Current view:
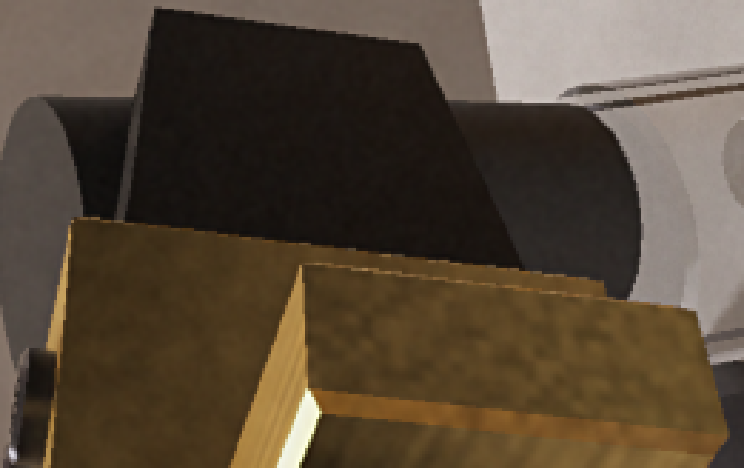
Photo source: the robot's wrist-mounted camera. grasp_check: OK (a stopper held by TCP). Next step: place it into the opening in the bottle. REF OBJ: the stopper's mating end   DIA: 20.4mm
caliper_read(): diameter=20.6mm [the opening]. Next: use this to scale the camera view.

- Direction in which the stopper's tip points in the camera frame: [0.92, 0.00, 0.39]
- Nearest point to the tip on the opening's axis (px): (568, 236)
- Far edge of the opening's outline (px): (540, 240)
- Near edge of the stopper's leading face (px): (640, 204)
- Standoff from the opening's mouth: 3.6 mm
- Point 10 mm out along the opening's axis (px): (499, 248)

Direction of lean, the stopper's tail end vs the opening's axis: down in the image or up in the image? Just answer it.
Up

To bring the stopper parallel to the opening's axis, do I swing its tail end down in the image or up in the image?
Down
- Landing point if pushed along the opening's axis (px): (608, 210)
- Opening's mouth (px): (606, 230)

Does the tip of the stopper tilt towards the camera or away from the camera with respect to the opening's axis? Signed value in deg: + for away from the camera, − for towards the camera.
3

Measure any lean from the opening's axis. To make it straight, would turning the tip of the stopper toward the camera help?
Yes
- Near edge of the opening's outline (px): (681, 218)
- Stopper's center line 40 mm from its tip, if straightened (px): (94, 296)
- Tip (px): (571, 216)
